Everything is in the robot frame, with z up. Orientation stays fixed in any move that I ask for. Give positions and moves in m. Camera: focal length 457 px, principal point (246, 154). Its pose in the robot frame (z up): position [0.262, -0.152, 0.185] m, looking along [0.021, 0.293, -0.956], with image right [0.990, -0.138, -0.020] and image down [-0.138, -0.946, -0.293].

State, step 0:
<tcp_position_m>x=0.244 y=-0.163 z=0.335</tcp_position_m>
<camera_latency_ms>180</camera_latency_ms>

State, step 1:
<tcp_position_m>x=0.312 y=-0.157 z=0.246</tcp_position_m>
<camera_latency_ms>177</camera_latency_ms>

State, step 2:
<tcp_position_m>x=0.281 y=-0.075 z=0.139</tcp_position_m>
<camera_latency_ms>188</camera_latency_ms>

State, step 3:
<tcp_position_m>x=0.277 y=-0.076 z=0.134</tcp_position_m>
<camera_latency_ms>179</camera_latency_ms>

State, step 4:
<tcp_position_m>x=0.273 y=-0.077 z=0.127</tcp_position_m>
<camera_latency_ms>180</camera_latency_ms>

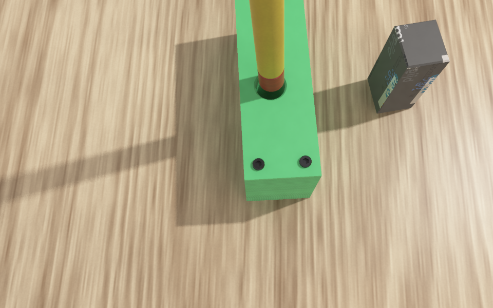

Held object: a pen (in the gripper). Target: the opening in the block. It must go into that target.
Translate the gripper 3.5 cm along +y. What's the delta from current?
x=0.000 y=0.035 z=0.000
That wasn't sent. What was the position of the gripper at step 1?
x=0.312 y=-0.157 z=0.246
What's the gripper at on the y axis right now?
-0.077 m
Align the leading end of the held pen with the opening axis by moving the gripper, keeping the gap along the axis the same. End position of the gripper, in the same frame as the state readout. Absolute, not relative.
x=0.272 y=-0.078 z=0.127
